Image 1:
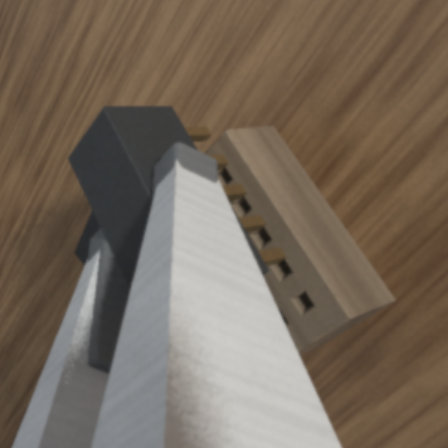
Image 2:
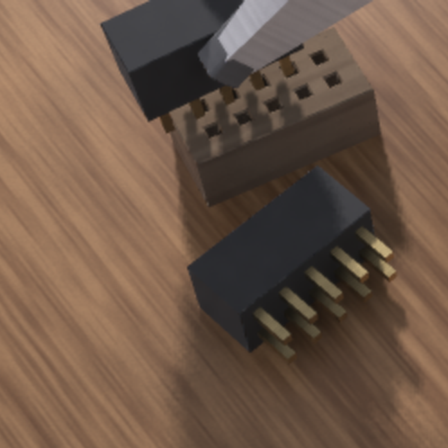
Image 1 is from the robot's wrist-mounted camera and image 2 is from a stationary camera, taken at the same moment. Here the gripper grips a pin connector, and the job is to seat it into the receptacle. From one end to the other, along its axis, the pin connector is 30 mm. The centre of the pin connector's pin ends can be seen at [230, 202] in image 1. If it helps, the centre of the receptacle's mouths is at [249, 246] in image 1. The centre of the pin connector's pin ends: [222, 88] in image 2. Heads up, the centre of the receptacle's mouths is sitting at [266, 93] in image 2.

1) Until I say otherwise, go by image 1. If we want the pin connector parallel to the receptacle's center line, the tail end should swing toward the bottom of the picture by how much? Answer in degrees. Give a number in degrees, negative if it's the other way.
+3
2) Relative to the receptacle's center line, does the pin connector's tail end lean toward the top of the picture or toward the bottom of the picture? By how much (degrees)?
up, 3°
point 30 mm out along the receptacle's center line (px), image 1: [152, 271]
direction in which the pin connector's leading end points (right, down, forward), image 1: [0.82, -0.06, 0.57]
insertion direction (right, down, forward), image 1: [0.79, -0.09, 0.61]
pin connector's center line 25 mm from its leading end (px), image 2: [199, 23]
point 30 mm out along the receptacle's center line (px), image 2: [247, 10]
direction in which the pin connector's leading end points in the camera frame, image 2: [0.07, 0.46, 0.89]
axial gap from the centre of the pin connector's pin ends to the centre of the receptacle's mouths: 3 mm
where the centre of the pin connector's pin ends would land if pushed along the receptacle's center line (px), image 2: [224, 96]
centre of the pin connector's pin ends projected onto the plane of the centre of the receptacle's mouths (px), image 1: [238, 200]
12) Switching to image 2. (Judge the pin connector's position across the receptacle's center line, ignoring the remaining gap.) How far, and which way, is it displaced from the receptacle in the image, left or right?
10 mm left
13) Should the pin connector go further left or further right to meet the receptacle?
right
